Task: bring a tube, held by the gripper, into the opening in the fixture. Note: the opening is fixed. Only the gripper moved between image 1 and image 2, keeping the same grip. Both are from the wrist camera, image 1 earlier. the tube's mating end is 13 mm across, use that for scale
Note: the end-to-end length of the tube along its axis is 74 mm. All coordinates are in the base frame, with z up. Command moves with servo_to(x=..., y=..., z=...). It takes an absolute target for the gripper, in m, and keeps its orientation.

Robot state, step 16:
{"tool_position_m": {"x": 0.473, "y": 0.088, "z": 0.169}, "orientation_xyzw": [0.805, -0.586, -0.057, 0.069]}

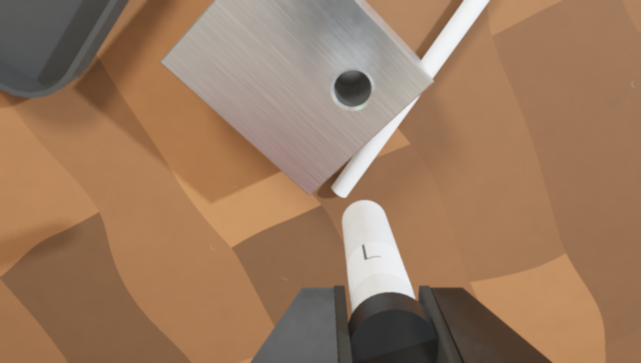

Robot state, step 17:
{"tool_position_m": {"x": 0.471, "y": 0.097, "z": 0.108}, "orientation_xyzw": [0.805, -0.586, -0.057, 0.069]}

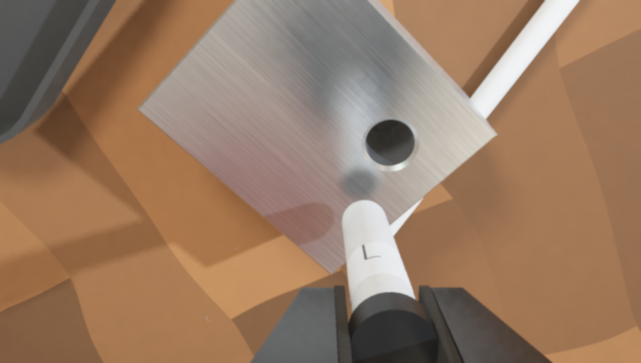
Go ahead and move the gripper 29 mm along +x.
servo_to(x=0.500, y=0.097, z=0.108)
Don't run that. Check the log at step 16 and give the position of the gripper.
{"x": 0.473, "y": 0.088, "z": 0.169}
